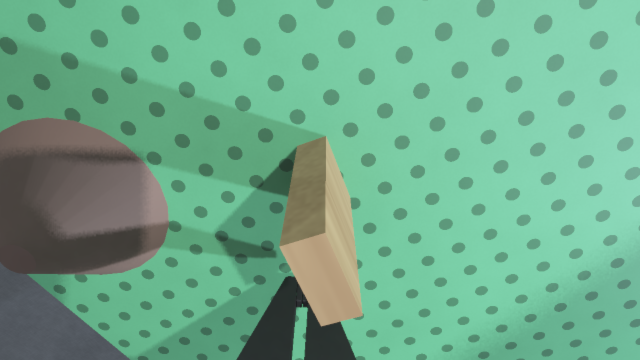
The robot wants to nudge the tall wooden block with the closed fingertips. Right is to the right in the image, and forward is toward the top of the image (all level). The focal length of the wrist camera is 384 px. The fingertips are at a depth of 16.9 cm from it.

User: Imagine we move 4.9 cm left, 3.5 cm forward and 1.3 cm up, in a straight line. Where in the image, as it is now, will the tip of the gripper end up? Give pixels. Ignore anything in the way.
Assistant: (168, 228)

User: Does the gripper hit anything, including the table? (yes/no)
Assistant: no
